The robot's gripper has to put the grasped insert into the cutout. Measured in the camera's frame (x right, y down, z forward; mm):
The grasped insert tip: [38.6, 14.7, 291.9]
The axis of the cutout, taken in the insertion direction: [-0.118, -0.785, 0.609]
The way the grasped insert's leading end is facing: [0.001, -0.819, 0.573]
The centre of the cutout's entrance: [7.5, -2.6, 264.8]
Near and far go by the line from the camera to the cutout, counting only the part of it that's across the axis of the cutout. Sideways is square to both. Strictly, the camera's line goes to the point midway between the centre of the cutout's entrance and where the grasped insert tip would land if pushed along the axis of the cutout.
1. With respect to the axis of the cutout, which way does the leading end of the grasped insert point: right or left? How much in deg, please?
Right, 7 degrees
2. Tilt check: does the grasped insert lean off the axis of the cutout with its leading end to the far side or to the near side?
Near side
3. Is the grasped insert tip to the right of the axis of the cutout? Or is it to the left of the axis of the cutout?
Right
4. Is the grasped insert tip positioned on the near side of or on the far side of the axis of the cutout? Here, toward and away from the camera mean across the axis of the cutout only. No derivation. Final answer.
Far side
